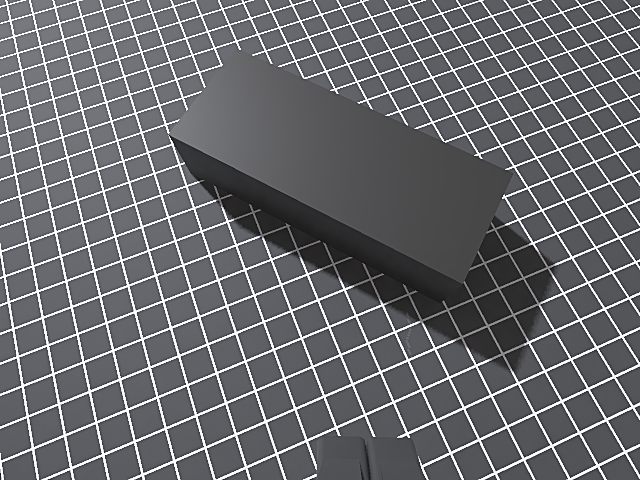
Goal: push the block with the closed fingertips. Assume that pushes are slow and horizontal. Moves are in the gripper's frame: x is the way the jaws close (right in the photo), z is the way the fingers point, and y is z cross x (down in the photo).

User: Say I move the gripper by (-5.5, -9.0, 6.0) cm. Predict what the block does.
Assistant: It slides, and turns clockwise by about 25° (seen from above).
